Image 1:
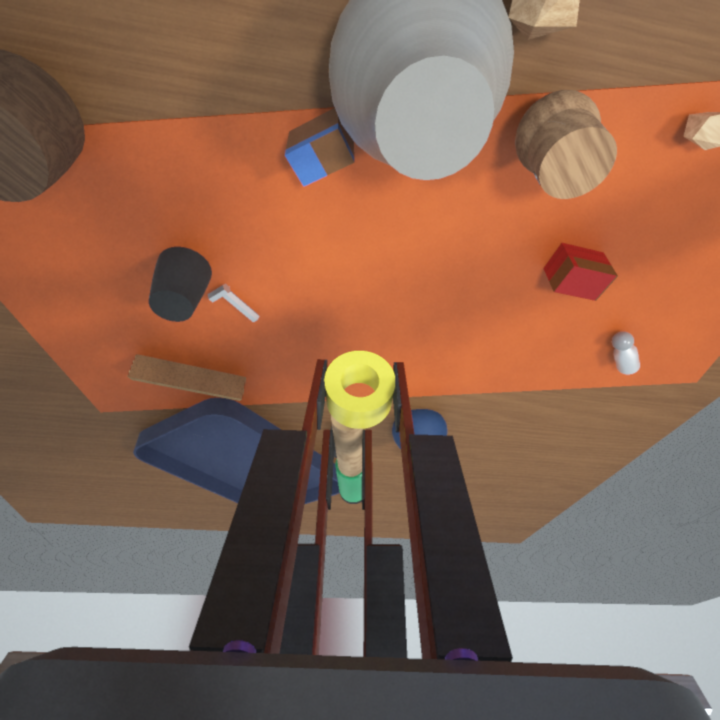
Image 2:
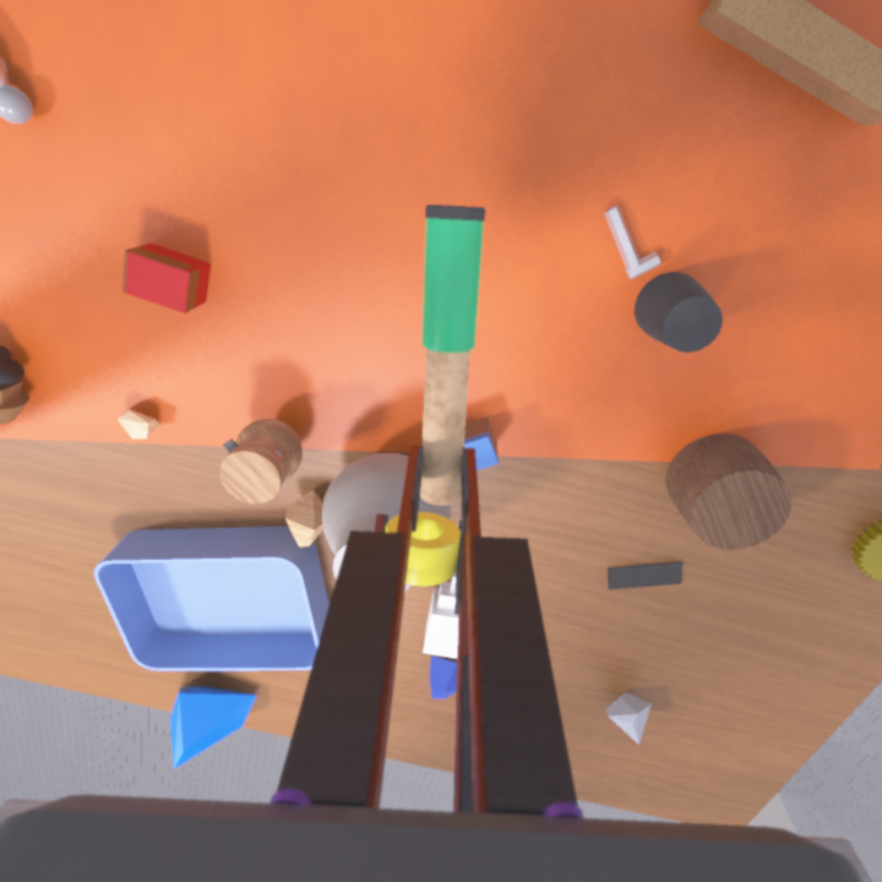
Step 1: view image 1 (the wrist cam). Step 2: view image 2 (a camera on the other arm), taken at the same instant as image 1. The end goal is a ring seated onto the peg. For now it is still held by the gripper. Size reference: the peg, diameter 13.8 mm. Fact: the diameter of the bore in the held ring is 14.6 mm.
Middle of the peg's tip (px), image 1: (347, 416)
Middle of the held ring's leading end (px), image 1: (359, 398)
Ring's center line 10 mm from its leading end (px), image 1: (359, 386)
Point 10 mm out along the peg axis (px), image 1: (345, 404)
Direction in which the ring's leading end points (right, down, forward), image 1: [-0.03, 0.54, 0.84]
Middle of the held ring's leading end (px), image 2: (423, 528)
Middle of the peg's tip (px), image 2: (440, 495)
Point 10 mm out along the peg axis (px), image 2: (439, 520)
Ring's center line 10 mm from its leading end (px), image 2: (421, 553)
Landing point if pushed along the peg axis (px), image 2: (424, 494)
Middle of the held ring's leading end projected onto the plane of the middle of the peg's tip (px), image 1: (359, 415)

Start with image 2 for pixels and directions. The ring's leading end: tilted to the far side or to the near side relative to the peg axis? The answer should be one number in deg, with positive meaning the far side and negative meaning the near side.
3

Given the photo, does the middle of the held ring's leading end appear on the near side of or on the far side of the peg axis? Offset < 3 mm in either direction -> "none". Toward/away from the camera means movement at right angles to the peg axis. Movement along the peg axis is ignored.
none

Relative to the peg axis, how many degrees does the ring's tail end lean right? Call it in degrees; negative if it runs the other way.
-3

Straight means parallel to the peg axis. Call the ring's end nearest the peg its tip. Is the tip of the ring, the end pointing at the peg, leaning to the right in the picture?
Yes

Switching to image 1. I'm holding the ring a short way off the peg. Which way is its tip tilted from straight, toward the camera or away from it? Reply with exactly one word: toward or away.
away

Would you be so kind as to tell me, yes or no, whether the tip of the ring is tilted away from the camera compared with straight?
Yes
